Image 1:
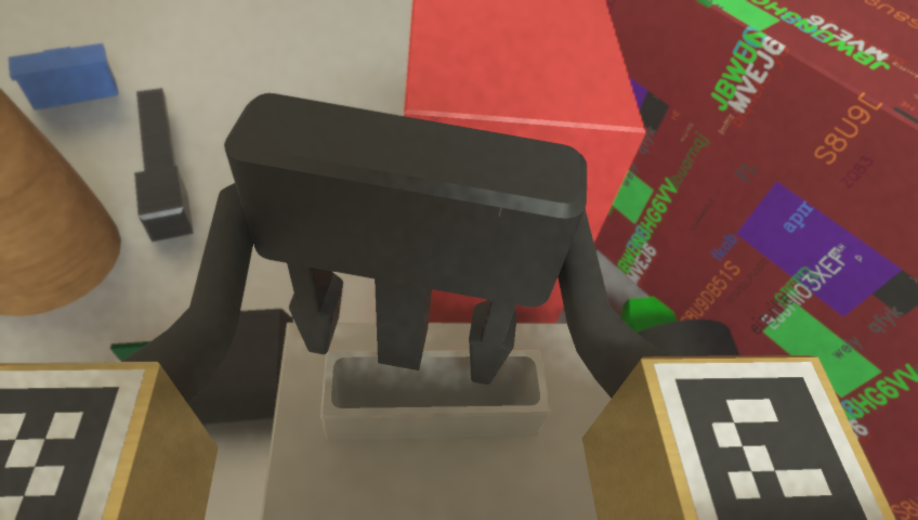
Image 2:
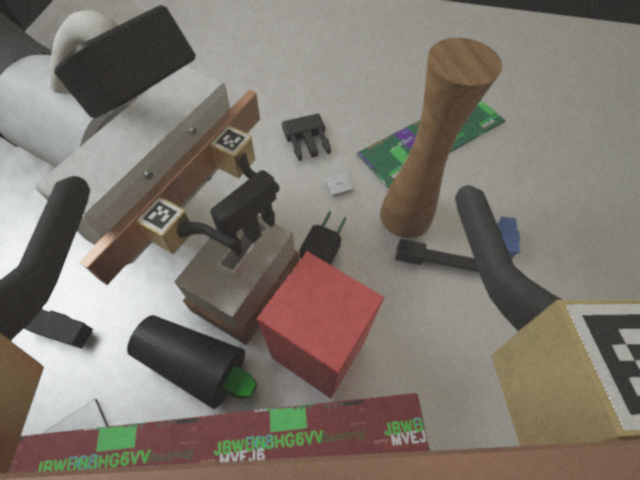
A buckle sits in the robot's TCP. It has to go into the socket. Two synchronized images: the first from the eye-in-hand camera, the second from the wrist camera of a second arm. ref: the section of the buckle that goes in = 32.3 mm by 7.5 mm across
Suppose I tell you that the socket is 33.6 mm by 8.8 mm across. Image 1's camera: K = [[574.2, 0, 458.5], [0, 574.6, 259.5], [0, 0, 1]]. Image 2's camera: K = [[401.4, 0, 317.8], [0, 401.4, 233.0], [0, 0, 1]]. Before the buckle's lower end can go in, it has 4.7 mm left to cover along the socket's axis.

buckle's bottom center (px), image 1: (403, 347)
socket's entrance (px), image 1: (437, 381)
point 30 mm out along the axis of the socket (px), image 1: (456, 275)
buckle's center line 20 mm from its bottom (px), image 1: (406, 274)
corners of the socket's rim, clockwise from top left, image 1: (334, 357), (534, 356), (541, 405), (330, 408)
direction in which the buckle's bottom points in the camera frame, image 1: [-0.09, 0.60, 0.80]
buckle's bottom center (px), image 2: (252, 236)
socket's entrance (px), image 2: (243, 244)
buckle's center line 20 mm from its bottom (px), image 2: (248, 217)
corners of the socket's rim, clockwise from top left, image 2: (253, 220), (265, 226), (232, 270), (220, 263)
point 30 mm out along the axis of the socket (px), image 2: (235, 217)
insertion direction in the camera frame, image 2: [-0.02, 0.50, 0.87]
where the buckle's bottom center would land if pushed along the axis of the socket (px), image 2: (253, 240)
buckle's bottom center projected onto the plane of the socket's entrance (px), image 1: (402, 361)
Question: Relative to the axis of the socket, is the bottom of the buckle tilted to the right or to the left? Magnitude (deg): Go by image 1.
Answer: right, 1°
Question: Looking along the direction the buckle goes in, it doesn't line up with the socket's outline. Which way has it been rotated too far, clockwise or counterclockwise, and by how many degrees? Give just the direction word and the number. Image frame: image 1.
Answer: clockwise 12
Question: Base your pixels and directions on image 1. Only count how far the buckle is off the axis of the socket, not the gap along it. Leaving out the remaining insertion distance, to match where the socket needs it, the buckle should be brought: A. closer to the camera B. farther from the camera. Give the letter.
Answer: A
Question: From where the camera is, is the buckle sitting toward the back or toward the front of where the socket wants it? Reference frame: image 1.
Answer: back
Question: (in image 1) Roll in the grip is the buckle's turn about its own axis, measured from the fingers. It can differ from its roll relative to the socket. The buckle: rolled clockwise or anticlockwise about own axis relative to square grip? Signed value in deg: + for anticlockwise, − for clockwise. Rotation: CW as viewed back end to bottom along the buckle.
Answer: -12
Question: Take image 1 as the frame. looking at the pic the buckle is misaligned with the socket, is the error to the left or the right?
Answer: to the left
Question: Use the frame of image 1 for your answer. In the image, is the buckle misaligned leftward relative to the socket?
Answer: Yes
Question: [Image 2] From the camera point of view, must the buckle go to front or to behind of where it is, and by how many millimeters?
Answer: To front, 1.0 mm
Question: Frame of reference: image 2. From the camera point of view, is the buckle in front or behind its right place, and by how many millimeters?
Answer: Behind, 1.0 mm
